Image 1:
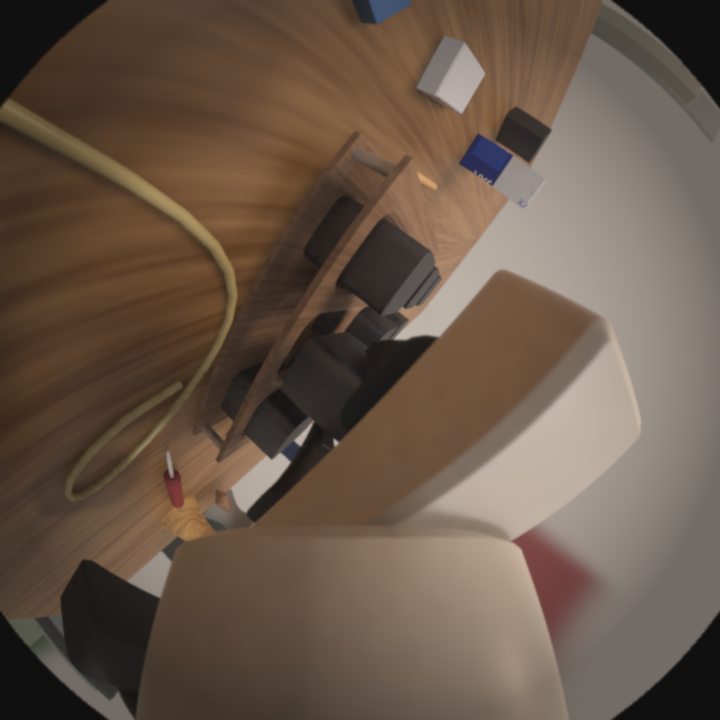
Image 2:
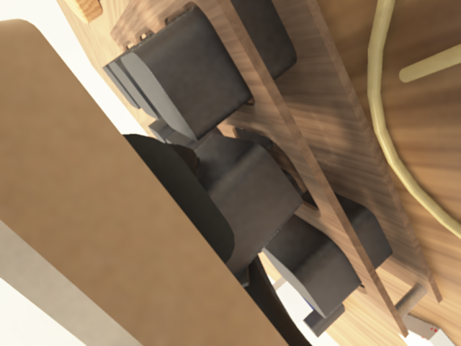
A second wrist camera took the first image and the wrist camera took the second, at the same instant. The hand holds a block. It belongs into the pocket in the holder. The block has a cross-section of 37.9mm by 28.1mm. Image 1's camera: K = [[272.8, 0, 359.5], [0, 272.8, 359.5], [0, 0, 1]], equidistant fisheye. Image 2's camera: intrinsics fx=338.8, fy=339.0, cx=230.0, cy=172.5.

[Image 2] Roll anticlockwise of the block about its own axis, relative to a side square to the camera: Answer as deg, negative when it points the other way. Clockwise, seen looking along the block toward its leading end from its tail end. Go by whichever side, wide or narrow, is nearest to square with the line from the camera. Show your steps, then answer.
Across its leading end, its midline runs from (231, 136) to (274, 193)
Square to the camera, that would run from (224, 138) to (283, 194)
So it's rolled about 29° clockwise
=> -29
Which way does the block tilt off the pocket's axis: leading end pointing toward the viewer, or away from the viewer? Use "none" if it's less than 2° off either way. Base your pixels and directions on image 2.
Away
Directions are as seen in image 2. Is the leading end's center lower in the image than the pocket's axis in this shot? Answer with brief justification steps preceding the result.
Leading end at (254, 166), pocket at (269, 168)
Gap along the axis ≈ 4.9 mm
Pushed straight in, it lands at (264, 157)
Its miss has a component of 11.3 px toward the top of the picture
Scale that way ≈ 2.81 px/mm
Offset = 11.3 / 2.81 = 4.0 mm
=> No
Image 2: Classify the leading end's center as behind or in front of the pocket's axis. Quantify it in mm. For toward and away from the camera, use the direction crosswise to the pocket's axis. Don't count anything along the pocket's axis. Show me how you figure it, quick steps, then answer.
Image 2: leading end at (254, 166), pocket at (269, 168)
Image 1: leading end at (316, 359), pocket at (317, 341)
Let g be the gap along the axis, d the offset away from image 2's camera, and s the offset downward in image 2
s ≈ -4.0 mm
In image 2 it looks 3.6 mm out along the axis: 0.97 g + 0.25 d = 3.6
In image 1 it looks 5.9 mm across the axis (down is positive): -0.81 d - 0.59 s = 5.9
Solving: g = 4.8 mm, d = -4.4 mm
=> In front, 4.4 mm
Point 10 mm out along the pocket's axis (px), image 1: (334, 356)
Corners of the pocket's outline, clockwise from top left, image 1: (313, 317), (353, 310), (319, 358), (273, 380)
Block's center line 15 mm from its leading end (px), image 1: (342, 381)
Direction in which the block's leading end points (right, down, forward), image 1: [-0.76, -0.61, 0.22]
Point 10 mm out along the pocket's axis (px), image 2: (248, 186)
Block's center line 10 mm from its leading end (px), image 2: (234, 187)
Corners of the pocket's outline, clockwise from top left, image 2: (224, 126), (279, 144), (323, 219), (262, 184)
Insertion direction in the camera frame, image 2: [0.76, -0.63, 0.16]
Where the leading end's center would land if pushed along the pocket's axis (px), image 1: (308, 352)
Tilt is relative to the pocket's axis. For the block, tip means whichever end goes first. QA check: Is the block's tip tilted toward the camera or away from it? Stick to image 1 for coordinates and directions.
The tip is tilted 7° away from the camera.
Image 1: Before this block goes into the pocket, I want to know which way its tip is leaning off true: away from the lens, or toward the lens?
Away from the lens
